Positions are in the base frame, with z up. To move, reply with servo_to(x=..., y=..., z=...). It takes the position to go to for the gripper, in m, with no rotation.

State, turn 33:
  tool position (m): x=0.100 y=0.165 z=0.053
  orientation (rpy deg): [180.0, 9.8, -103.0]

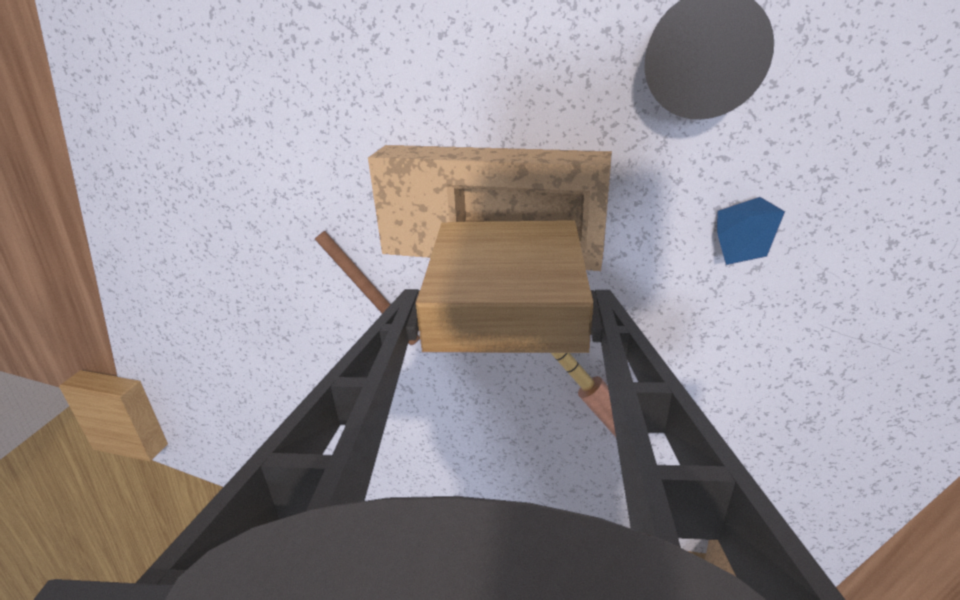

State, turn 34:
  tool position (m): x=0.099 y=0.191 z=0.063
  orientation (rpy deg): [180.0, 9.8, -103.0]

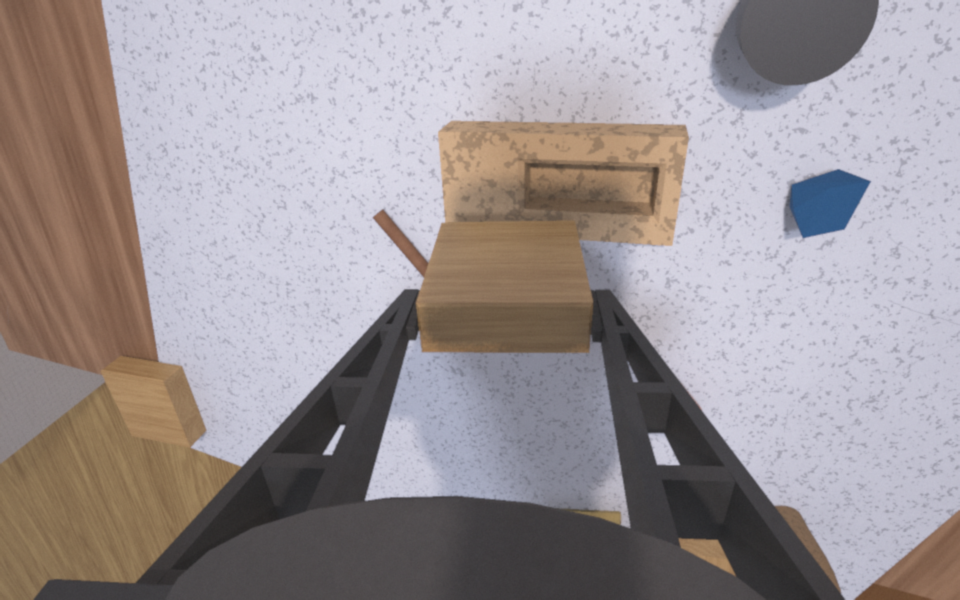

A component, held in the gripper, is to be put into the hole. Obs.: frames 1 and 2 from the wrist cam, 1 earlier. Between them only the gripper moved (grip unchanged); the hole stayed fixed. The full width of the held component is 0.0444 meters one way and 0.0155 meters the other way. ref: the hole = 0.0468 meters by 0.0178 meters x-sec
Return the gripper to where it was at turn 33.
servo_to(x=0.100, y=0.165, z=0.053)
